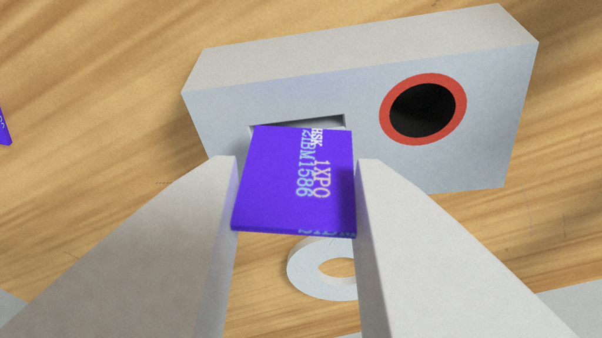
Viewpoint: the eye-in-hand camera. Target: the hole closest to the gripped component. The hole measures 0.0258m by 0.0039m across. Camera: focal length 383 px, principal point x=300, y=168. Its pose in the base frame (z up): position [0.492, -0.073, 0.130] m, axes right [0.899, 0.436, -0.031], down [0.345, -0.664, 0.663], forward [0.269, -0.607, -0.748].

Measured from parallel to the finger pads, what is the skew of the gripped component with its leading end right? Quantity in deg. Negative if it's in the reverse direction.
+3
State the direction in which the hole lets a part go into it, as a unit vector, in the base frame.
[0.00, 0.00, -1.00]
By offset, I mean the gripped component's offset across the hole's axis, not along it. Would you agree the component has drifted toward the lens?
Yes
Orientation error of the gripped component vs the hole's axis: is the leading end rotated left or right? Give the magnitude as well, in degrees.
right, 2 deg
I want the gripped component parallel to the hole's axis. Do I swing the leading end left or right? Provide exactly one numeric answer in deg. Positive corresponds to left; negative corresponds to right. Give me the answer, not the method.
+2
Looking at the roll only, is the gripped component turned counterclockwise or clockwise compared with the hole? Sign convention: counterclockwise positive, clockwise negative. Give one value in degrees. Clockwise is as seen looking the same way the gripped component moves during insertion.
-11
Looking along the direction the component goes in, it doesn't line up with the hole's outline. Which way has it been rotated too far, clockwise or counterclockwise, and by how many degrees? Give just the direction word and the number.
clockwise 11
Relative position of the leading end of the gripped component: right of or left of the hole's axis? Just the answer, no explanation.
right
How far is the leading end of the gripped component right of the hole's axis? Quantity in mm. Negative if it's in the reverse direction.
+1.8
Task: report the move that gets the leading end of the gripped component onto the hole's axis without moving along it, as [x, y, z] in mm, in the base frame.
[0.2, -5.1, 0.0]
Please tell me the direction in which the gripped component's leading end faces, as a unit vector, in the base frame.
[0.02, 0.03, -1.00]
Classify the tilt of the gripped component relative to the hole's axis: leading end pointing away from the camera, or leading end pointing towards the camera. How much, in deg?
towards, 1 deg
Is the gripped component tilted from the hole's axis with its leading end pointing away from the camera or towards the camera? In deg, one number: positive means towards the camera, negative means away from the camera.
+1
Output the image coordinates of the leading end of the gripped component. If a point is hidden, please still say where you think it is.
x=303, y=130
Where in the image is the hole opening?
x=296, y=127
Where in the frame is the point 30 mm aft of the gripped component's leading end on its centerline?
x=293, y=223
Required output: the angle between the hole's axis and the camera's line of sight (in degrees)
35 deg
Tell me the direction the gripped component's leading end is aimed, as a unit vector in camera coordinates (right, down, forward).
[0.06, -0.67, 0.74]
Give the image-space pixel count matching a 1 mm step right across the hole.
3.6
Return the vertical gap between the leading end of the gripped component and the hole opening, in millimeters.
8.0 mm
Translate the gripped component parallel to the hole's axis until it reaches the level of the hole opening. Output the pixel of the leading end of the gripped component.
x=303, y=113
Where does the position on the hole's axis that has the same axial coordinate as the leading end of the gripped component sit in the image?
x=295, y=145
